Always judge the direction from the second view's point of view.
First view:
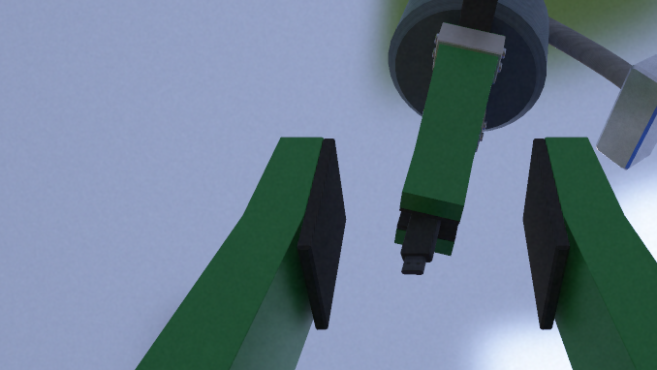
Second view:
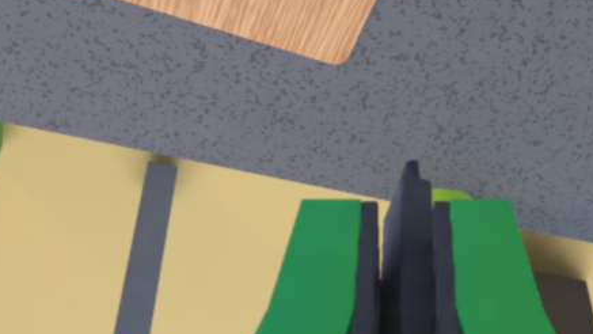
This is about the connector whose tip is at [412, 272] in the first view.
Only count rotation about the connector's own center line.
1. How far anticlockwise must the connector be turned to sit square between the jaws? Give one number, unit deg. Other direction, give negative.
19

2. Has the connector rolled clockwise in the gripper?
Yes

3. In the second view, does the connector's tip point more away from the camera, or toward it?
Away
